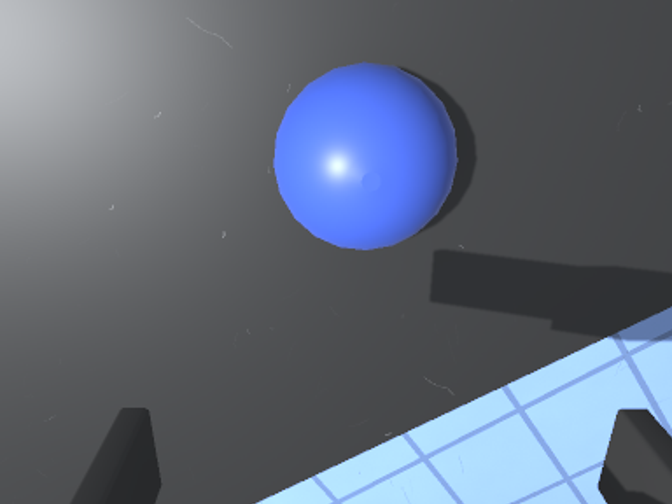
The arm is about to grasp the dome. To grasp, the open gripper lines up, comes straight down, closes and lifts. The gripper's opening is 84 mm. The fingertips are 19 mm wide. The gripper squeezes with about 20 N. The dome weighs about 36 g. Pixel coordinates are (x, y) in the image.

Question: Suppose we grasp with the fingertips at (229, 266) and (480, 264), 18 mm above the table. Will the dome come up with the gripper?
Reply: No.
